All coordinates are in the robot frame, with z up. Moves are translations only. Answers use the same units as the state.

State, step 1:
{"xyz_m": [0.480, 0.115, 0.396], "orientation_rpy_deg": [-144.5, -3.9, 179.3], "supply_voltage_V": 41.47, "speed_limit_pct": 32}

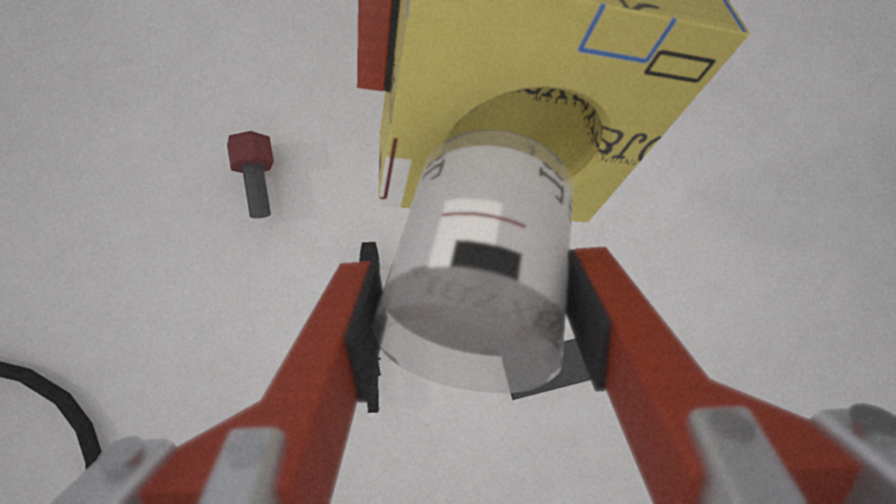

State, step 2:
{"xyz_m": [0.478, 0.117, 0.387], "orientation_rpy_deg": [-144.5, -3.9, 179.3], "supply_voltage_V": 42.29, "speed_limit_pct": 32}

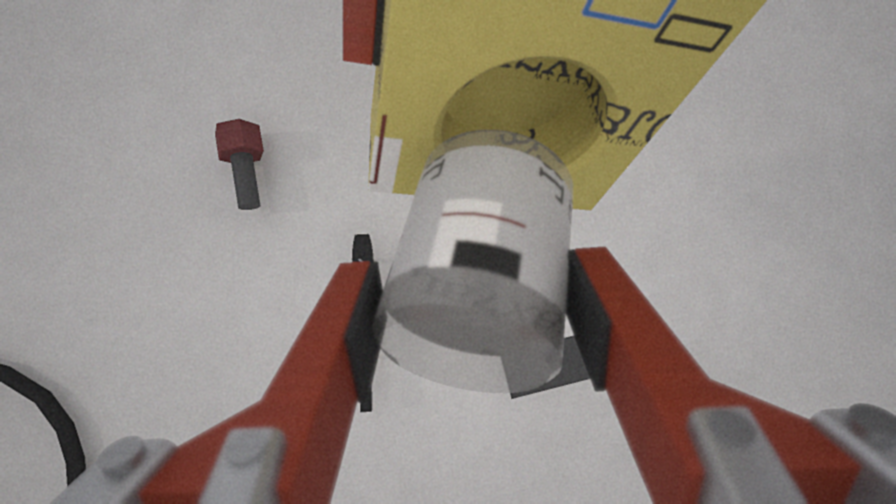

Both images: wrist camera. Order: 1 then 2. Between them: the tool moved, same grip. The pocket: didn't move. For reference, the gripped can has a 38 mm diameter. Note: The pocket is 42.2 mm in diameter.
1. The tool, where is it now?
[0.478, 0.117, 0.387]
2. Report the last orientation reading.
[-144.5, -3.9, 179.3]
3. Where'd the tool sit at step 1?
[0.480, 0.115, 0.396]
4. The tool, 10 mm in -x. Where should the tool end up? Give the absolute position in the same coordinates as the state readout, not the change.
[0.468, 0.117, 0.387]
